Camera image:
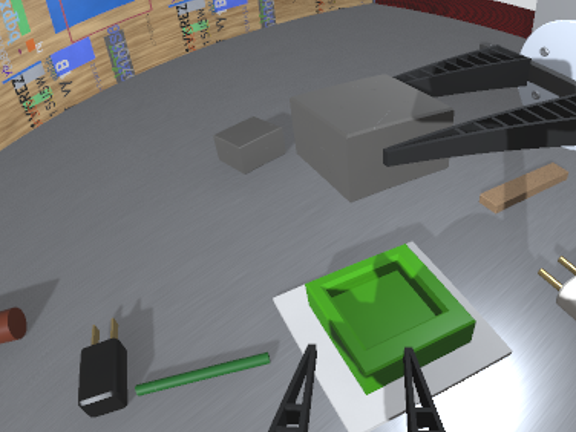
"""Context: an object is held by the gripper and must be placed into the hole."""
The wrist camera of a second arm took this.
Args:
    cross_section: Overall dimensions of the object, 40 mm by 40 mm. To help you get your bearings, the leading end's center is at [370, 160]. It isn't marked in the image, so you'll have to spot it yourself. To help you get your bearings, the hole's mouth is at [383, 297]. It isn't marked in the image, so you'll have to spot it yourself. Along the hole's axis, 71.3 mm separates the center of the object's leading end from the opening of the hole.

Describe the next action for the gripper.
Turn the object 3° clockwise, as seen from its upper end. Shift the object 4.7 mm right and 3.9 mm closer to the camera. Then push it straight in.
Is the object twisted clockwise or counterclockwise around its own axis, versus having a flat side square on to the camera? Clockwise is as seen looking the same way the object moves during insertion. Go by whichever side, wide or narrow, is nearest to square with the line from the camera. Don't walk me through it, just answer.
Counterclockwise
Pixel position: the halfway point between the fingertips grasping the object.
[349, 132]
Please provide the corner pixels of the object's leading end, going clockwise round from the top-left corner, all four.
[299, 155], [384, 128], [445, 169], [351, 202]
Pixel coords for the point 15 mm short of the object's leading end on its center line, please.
[369, 124]
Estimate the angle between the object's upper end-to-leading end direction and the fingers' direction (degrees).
90
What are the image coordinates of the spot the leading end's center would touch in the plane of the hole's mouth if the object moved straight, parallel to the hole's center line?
[373, 291]
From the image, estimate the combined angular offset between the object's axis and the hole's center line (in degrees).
0
